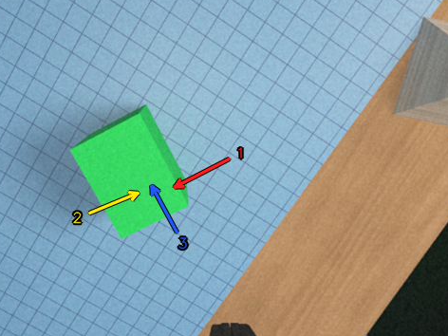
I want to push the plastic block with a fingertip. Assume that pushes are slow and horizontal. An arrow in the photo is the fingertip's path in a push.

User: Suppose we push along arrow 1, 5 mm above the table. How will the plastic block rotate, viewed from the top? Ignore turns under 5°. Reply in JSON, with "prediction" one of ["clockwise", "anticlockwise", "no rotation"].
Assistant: {"prediction": "clockwise"}
